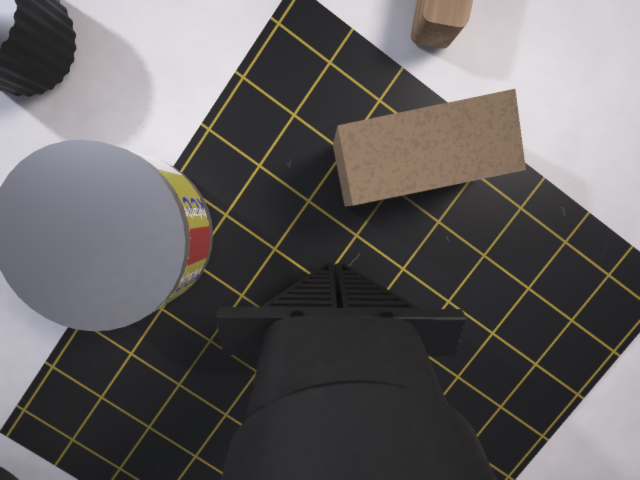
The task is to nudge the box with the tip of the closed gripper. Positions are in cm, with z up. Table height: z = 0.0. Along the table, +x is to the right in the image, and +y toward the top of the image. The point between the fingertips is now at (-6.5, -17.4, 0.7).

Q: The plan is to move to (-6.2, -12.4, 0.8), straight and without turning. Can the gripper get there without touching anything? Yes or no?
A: No

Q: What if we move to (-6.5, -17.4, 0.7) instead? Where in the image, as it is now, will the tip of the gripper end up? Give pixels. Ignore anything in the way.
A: (333, 270)
